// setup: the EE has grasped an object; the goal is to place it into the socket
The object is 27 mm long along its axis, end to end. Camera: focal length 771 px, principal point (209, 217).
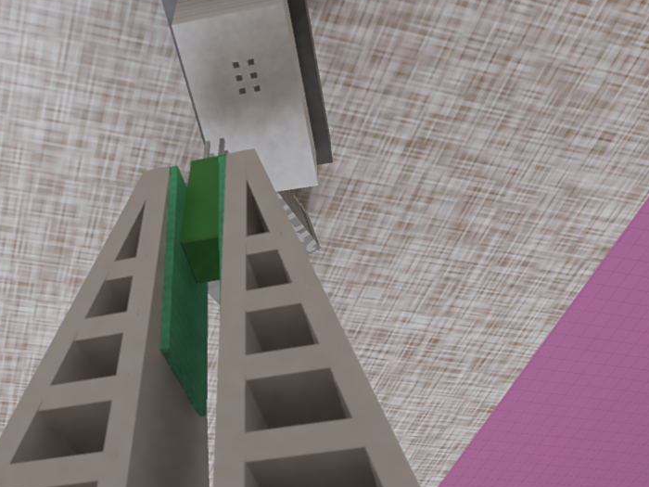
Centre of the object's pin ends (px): (219, 153)
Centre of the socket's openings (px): (246, 77)
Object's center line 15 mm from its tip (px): (213, 208)
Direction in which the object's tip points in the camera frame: [0.07, -0.63, 0.77]
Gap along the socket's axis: 7.5 mm
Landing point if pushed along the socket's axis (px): (221, 129)
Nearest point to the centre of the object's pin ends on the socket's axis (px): (245, 100)
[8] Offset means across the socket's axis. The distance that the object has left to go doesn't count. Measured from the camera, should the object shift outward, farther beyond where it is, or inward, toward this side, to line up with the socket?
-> Inward
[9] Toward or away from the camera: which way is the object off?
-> Away from the camera
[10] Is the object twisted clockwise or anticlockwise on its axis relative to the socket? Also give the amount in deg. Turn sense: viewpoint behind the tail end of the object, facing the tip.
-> Anticlockwise, 2°
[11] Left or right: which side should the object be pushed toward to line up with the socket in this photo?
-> right
